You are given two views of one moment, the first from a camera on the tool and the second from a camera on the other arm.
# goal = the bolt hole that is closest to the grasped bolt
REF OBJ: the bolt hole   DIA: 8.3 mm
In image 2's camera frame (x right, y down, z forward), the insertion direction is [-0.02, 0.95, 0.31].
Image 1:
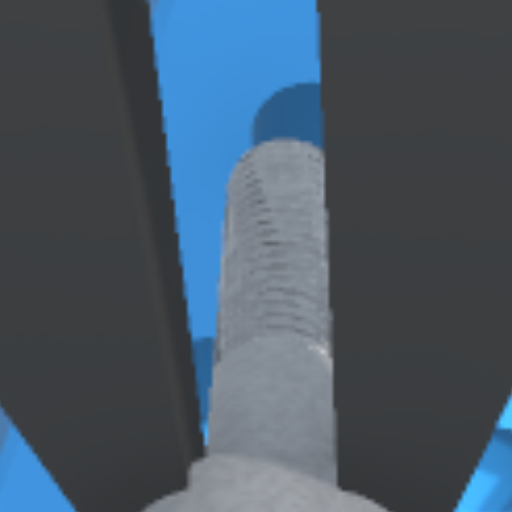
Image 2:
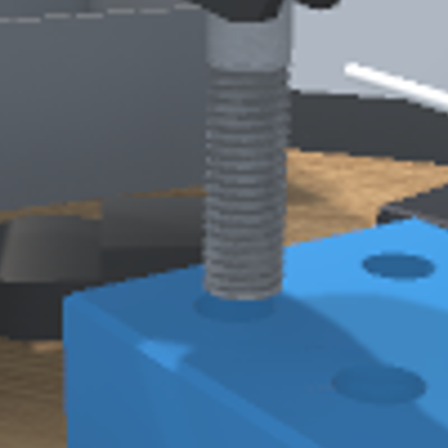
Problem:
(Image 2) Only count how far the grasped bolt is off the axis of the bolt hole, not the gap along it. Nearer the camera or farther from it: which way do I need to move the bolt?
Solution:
Farther from it.
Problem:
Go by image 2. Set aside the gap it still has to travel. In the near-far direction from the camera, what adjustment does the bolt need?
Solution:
Move it farther from the camera.
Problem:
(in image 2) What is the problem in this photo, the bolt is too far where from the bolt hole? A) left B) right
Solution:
B
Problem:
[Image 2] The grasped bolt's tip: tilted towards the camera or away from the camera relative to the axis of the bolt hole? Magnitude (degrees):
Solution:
0°
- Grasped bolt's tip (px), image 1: (287, 188)
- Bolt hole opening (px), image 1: (313, 138)
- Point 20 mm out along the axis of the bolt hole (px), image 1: (303, 312)
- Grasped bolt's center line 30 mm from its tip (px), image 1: (272, 474)
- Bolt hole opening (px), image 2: (234, 306)
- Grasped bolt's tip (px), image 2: (243, 287)
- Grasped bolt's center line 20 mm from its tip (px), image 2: (248, 82)
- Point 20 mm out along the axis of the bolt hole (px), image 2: (238, 108)
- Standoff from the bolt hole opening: 3.0 mm
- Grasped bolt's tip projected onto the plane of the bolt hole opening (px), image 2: (242, 316)
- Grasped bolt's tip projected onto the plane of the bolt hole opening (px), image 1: (289, 164)
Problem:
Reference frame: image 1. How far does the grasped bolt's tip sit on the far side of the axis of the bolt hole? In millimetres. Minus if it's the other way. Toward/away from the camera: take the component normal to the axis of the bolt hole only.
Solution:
2.1
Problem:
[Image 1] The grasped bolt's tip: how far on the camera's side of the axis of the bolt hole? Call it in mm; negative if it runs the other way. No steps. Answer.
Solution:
-2.1
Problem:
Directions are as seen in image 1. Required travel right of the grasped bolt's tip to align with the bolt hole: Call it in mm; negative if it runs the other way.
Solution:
1.5
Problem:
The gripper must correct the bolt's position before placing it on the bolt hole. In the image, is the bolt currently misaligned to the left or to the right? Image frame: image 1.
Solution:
To the left
